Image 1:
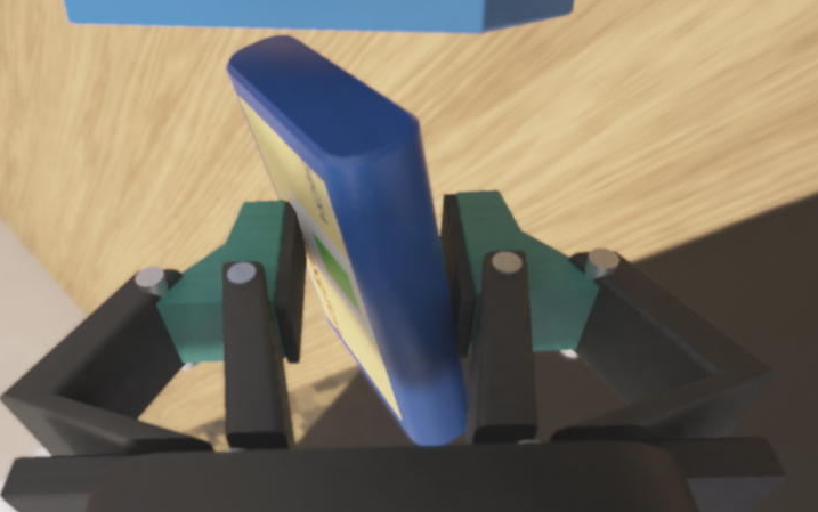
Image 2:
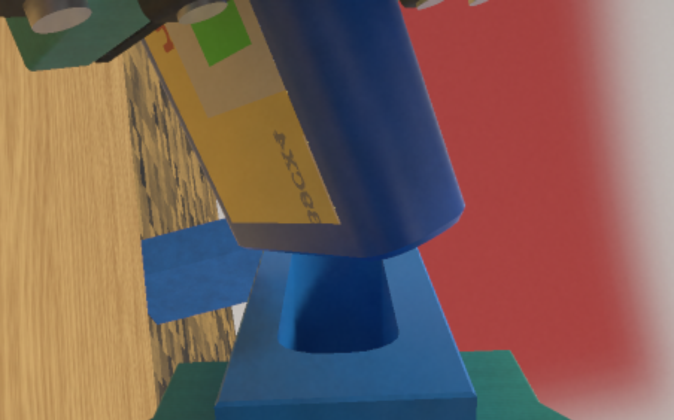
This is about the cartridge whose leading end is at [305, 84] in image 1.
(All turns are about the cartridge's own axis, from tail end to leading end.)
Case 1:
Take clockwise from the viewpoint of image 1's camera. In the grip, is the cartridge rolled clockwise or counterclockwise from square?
counterclockwise
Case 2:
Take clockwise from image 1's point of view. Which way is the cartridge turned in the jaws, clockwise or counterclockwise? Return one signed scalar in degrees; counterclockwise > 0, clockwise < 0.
+27
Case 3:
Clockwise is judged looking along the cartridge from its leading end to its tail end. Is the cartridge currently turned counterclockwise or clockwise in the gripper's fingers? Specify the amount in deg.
27° counterclockwise
